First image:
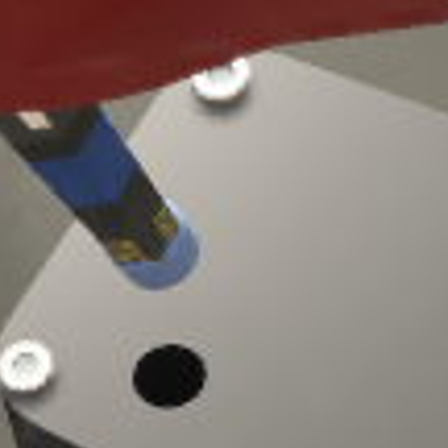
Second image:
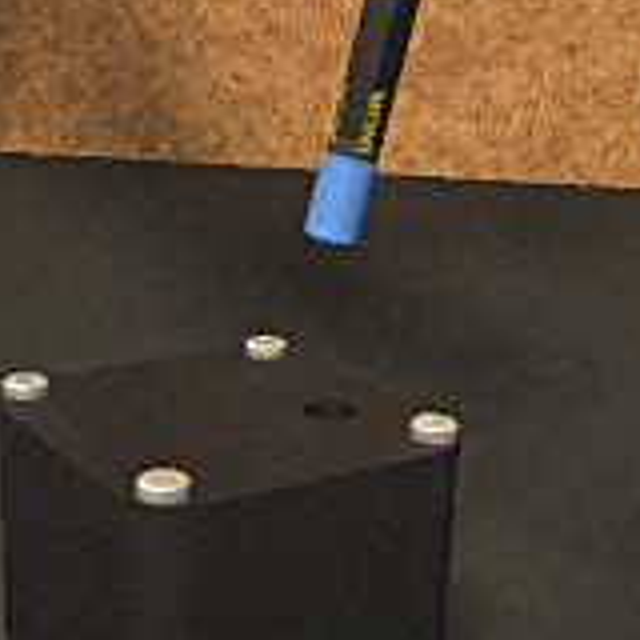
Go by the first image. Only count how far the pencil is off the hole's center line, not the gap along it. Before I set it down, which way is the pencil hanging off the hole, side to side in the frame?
Left

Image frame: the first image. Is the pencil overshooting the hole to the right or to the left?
left

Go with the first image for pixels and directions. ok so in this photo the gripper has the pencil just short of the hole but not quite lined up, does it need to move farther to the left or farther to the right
farther to the right

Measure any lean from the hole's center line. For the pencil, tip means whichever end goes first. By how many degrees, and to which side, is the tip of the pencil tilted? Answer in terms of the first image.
10° to the right

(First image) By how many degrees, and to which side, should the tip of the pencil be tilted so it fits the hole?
10° to the left

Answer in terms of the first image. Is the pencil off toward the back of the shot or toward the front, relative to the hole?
Toward the back

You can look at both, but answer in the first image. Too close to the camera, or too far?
Too far.

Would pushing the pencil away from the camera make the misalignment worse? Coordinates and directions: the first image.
Yes

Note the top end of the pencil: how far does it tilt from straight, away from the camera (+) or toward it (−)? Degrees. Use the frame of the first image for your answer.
-8°
